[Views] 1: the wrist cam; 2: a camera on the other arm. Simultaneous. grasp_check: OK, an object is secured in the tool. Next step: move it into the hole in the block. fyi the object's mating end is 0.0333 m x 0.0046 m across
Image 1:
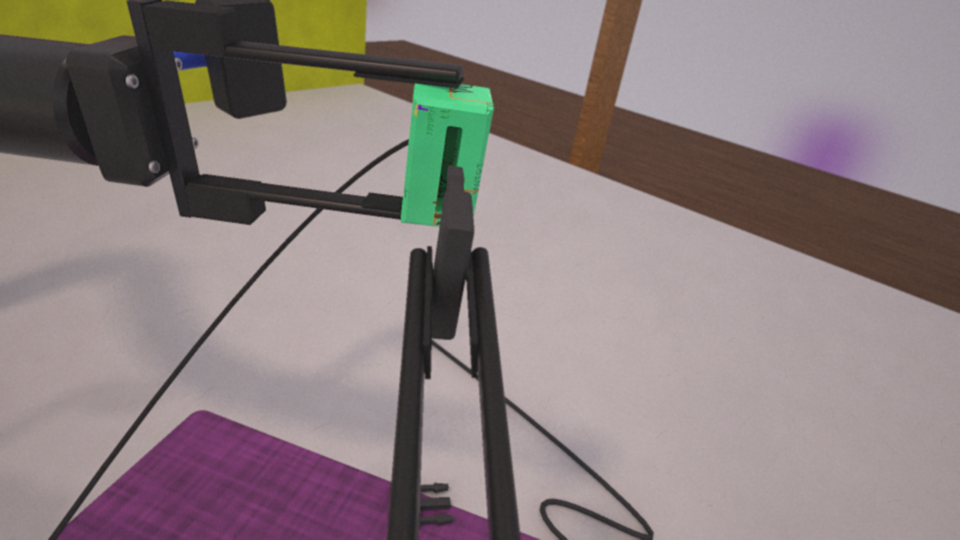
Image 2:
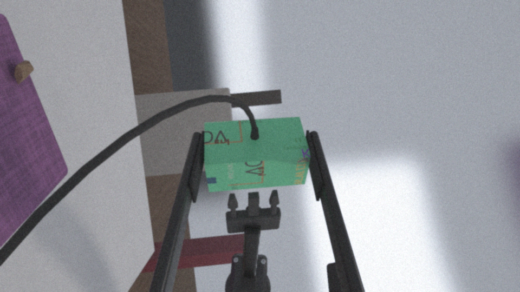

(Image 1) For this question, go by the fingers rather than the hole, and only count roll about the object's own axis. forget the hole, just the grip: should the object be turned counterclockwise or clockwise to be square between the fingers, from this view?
counterclockwise
